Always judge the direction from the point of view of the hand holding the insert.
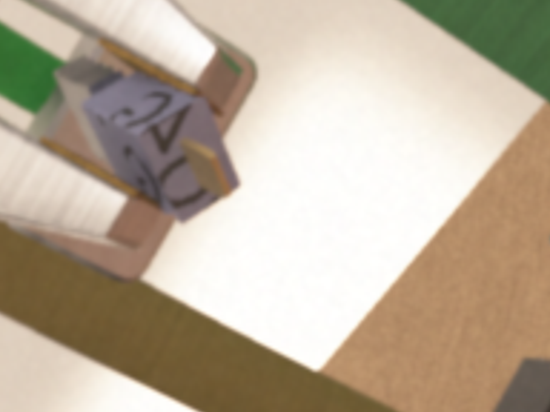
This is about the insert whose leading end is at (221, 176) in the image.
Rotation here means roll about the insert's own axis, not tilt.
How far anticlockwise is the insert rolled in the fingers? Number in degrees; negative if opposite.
31
